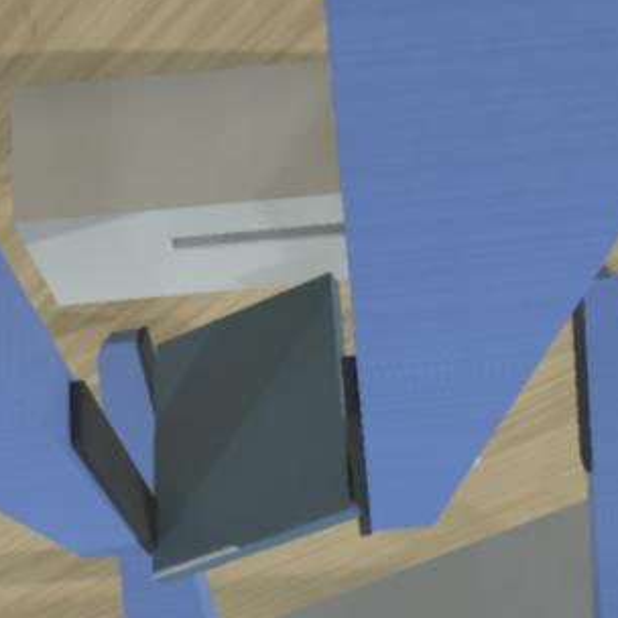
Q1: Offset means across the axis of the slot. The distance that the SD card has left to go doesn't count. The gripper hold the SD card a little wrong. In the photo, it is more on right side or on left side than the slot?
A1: Left side
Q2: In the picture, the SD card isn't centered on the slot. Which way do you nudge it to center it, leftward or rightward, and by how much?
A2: Rightward, 3.8 mm
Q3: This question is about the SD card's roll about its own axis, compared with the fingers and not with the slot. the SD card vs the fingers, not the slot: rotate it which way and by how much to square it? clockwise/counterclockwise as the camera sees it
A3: clockwise, 25°
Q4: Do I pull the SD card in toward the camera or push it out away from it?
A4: Push it out away from the camera, 0.8 mm.
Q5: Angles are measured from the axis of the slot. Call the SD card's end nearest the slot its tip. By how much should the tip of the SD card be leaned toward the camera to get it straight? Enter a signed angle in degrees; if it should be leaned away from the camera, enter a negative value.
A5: 14°
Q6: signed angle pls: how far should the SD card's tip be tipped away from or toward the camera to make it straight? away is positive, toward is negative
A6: -14°
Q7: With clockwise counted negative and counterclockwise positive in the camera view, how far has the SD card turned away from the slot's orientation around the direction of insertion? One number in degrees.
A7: +25°
